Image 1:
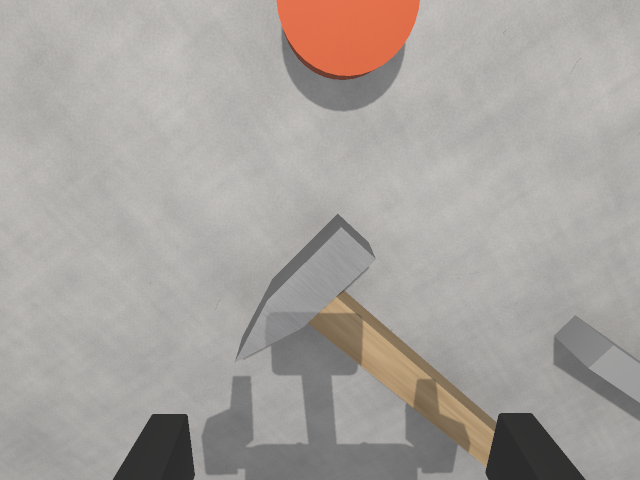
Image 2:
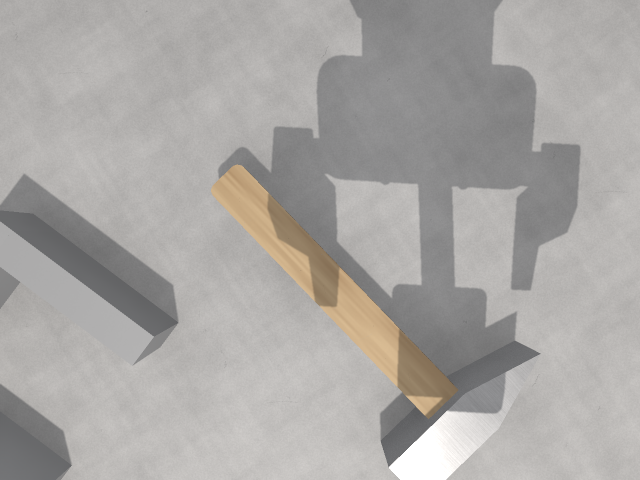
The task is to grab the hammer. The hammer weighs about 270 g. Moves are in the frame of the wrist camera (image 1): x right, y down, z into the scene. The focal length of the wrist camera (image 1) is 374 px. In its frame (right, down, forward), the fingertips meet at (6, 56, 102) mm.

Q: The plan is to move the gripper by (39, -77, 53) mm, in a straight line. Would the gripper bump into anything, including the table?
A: No.

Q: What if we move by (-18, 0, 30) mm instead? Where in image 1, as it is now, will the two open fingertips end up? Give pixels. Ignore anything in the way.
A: (169, 399) and (402, 398)

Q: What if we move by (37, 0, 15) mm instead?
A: (327, 419) and (586, 418)

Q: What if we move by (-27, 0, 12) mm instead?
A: (115, 425) and (387, 424)

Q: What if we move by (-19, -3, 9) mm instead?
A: (137, 418) and (413, 418)

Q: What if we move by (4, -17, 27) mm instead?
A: (229, 354) and (466, 354)

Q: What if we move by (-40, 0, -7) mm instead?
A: (21, 461) and (348, 459)
